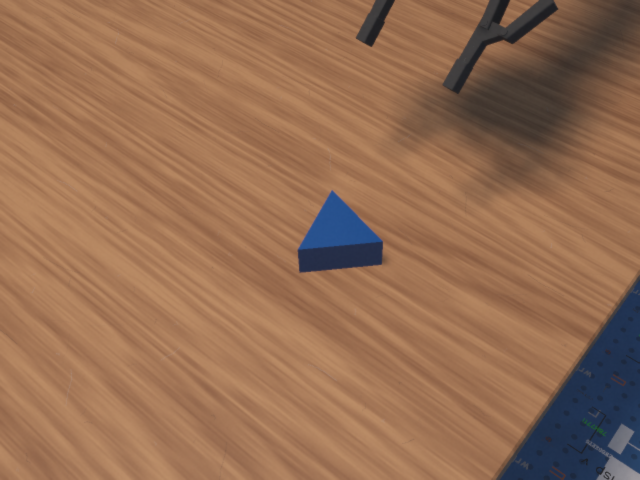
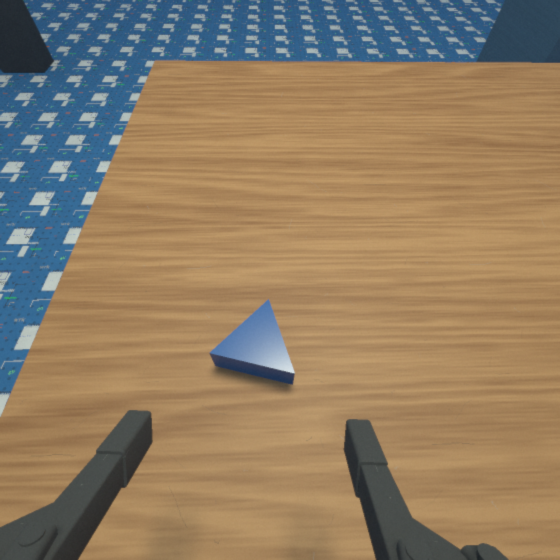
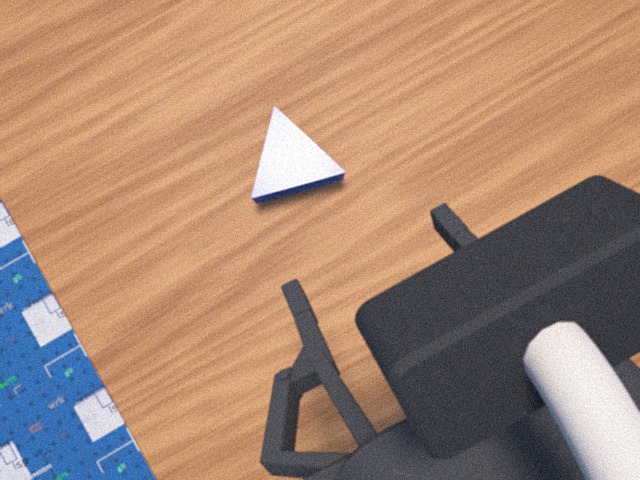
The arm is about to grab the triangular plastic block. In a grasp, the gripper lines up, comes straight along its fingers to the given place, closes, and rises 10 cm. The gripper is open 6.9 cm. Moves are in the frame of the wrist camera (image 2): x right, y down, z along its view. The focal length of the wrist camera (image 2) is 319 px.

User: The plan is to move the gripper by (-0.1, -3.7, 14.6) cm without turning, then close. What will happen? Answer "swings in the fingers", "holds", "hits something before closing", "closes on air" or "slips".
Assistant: slips

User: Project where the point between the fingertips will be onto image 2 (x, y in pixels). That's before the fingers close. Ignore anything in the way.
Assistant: (264, 301)

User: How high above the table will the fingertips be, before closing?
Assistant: 2.8 cm
